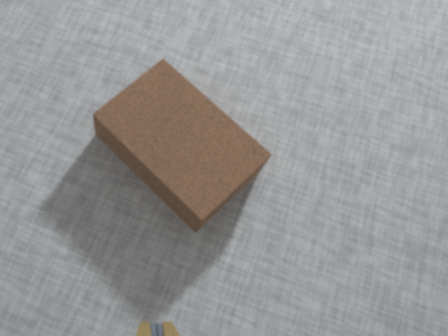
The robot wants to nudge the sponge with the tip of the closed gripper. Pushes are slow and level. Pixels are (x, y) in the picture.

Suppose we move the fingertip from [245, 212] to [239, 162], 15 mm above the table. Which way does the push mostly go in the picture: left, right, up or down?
up

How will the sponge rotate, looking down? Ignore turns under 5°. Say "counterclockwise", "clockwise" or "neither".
counterclockwise
